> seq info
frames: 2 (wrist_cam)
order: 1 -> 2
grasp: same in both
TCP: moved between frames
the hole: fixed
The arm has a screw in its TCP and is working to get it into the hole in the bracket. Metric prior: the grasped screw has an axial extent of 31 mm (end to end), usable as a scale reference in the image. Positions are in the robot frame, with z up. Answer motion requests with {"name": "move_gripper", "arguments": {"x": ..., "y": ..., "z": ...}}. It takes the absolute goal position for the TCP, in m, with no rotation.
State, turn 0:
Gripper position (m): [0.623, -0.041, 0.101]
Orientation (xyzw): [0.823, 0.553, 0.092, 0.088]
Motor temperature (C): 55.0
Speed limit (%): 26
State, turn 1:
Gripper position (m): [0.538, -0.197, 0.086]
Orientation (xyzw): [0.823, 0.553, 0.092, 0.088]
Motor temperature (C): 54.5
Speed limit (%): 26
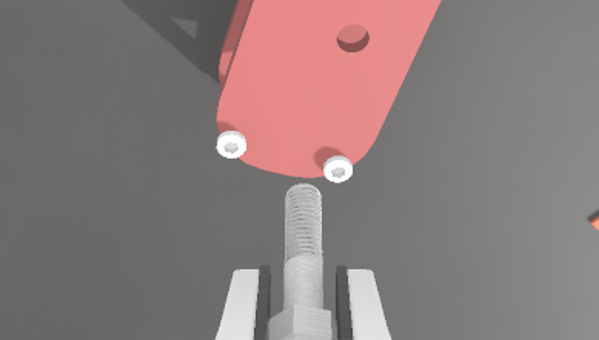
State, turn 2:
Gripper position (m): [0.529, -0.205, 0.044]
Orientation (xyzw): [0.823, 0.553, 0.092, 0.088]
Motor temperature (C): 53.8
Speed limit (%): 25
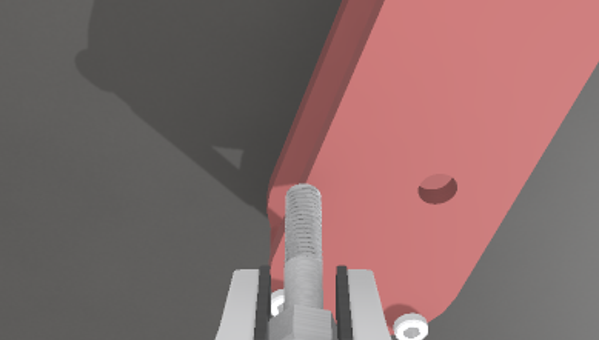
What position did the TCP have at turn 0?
[0.623, -0.041, 0.101]
